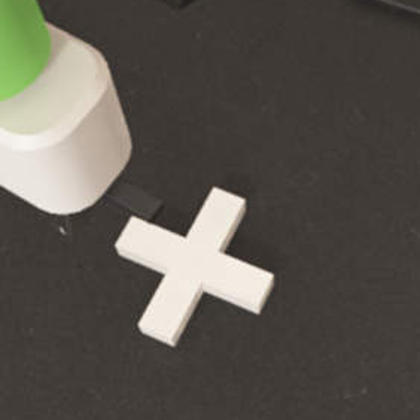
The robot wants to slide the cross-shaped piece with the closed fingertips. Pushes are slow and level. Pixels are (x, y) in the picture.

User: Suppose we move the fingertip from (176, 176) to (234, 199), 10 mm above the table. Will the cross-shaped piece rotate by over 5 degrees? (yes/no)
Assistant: yes
